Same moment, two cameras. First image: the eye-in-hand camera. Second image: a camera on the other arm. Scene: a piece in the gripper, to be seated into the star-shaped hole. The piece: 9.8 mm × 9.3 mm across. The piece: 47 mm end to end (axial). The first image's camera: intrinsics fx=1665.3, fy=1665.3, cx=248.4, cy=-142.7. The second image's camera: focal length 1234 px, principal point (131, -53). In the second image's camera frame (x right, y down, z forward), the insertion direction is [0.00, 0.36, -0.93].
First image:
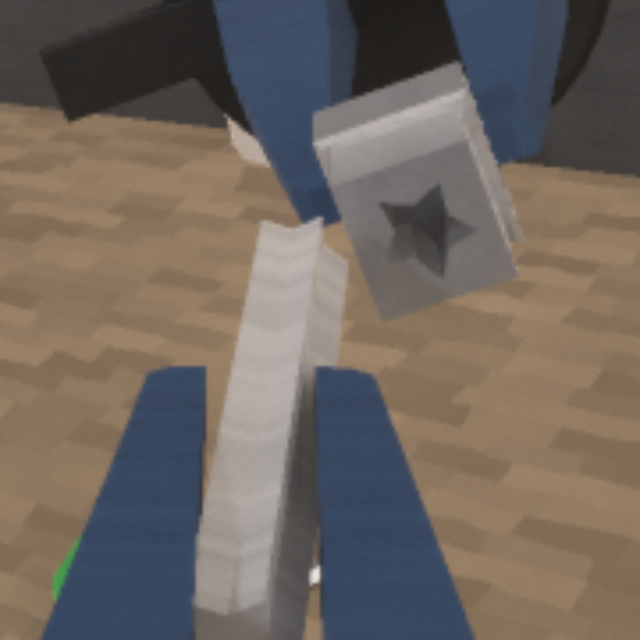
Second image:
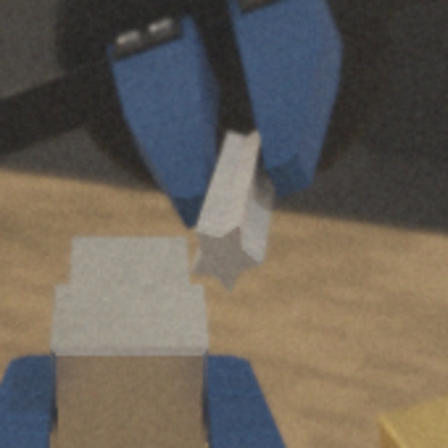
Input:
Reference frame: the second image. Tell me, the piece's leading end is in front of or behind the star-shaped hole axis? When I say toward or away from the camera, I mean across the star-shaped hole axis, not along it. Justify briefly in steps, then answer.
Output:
The second image: leading end at (223, 258), star-shaped hole at (129, 286)
The first image: leading end at (298, 252), star-shaped hole at (424, 231)
Let g be the gap along the axis, d the offset away from the second image's camera, and s the offset to the right in the second image
s ≈ 12.6 mm
In the second image it looks 3.6 mm out along the axis: 0.59 g - 0.8 d + 0.05 s = 3.6
In the first image it looks 0.5 mm out along the axis: 0.35 g + 0.92 d + 0.14 s = 0.5
Solving: g = 2.1 mm, d = -2.2 mm
Final answer: In front

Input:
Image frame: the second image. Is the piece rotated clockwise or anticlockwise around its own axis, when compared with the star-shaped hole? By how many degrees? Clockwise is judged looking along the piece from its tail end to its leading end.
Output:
Clockwise, 13°

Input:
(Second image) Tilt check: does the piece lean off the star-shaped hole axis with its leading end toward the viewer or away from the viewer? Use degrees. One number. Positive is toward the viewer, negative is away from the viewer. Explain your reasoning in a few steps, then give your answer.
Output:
Leading end at (223, 258)
30 mm back along its center line: (242, 186)
If it were straight, that would be at (209, 143)
The difference has a component of 39.8 px away from the viewer
At about 5.59 px/mm, that's 39.8 / 5.59 = 7.1 mm
Its tail end leans asin(7.1 / 30) = 14° that way, so its leading end points toward the viewer
Final answer: +14

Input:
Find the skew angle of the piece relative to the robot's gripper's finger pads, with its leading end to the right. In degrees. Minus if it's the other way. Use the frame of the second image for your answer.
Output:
-7
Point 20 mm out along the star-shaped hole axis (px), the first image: (435, 312)
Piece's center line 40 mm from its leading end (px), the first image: (246, 564)
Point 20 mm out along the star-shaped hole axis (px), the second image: (129, 203)
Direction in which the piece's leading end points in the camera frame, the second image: [-0.17, 0.13, -0.98]
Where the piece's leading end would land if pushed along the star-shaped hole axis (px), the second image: (224, 267)
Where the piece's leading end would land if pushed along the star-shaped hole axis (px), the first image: (298, 245)

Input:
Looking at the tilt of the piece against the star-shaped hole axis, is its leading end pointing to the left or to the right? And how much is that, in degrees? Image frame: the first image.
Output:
Right, 5°

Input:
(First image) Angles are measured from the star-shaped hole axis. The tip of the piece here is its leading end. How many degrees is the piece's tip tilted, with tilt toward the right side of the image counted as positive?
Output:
5°
